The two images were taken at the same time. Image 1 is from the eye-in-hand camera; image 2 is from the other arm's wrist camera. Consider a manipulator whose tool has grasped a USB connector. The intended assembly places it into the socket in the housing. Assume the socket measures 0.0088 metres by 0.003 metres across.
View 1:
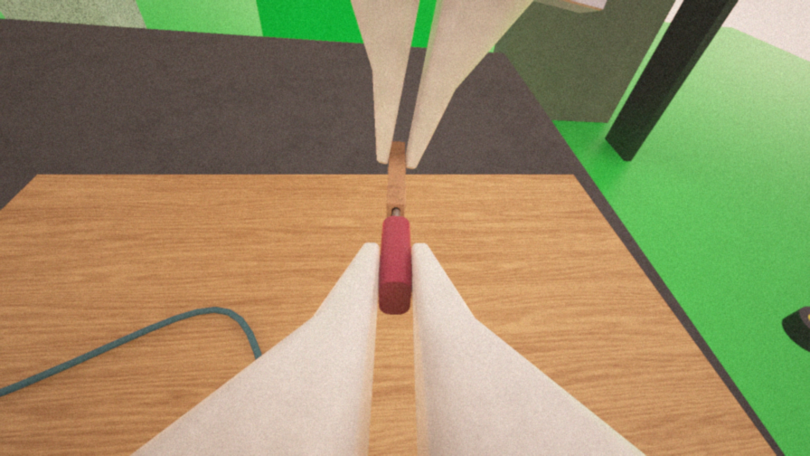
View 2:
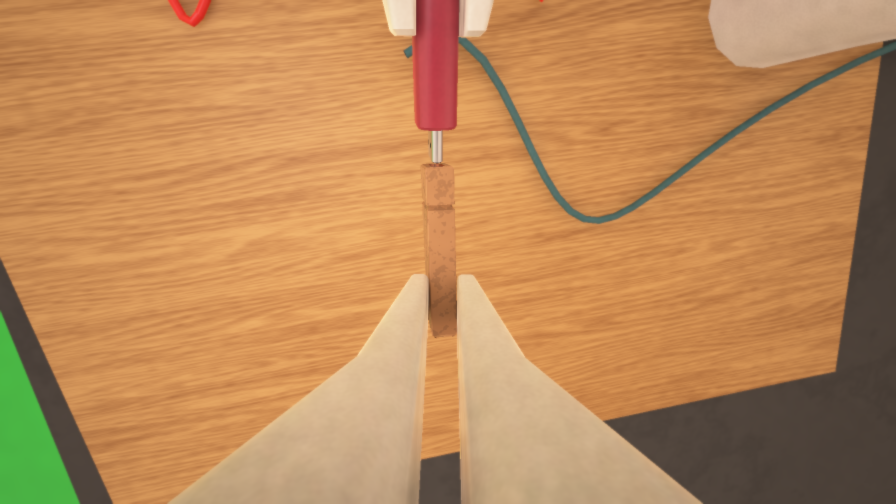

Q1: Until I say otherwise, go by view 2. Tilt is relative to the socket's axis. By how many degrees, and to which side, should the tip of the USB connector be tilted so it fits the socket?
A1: 2° to the right
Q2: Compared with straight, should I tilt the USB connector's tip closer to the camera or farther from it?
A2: Closer to the camera.
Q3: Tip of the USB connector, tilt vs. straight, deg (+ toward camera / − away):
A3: -12°
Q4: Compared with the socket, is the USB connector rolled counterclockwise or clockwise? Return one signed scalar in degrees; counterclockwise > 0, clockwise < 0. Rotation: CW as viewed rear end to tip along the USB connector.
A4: 0
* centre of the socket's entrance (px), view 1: (395, 217)
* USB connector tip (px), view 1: (396, 219)
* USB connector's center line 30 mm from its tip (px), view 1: (395, 279)
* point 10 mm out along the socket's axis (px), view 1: (395, 238)
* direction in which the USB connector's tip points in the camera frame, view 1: [-0.01, -0.52, 0.85]
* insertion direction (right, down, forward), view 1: [-0.01, -0.68, 0.73]
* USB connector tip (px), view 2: (435, 158)
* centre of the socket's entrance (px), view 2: (436, 165)
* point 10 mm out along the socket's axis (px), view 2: (434, 117)
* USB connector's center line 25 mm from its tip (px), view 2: (434, 27)
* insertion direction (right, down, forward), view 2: [0.03, 0.96, 0.29]
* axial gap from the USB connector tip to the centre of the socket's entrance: 1.4 mm
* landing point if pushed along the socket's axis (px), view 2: (435, 165)
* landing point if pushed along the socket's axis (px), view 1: (396, 217)
